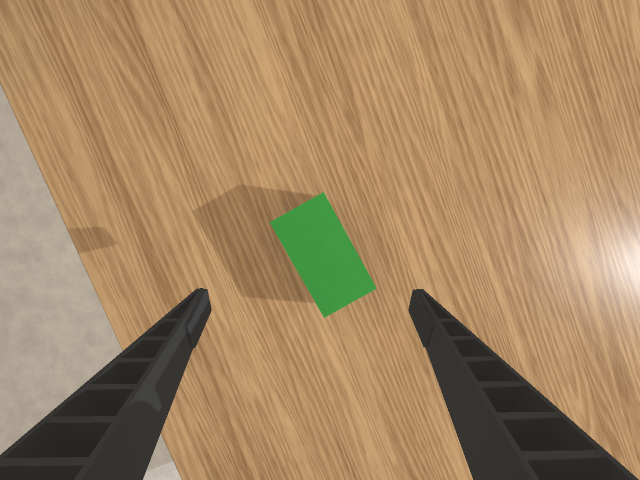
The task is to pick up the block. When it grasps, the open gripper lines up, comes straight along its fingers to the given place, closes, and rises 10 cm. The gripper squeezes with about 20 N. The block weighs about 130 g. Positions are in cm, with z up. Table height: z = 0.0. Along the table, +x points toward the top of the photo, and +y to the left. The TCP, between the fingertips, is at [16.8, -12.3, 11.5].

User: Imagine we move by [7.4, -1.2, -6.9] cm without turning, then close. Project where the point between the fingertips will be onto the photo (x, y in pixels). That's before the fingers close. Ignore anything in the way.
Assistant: [327, 168]

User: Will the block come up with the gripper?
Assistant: No.
